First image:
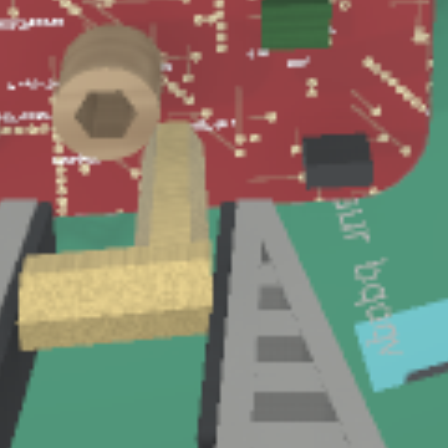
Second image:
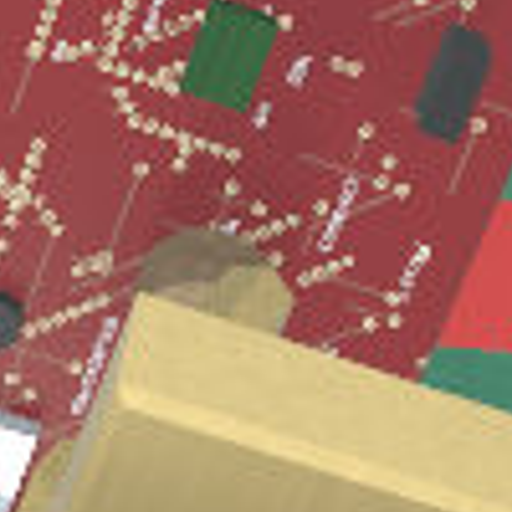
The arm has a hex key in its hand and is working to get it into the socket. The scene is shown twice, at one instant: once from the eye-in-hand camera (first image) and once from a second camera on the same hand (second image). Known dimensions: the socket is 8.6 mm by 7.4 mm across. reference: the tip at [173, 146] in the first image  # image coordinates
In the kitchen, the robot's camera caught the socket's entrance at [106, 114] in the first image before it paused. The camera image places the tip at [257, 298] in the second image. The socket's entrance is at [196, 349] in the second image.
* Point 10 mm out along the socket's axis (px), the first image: [98, 165]
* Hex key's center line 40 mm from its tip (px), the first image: [170, 290]
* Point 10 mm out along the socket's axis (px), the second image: [187, 413]
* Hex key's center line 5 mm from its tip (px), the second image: [240, 320]
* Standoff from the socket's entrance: 3 mm
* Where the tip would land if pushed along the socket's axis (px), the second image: [259, 281]
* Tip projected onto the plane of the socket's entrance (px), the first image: [174, 131]
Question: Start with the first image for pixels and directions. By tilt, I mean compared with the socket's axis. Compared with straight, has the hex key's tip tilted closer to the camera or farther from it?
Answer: Farther from the camera.
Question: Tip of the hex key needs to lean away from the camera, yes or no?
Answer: No
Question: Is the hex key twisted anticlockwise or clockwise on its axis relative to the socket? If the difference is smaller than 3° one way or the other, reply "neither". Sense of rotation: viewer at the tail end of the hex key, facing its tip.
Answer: neither
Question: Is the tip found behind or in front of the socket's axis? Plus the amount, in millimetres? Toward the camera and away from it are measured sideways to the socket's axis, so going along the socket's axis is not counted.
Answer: Behind, 2 mm
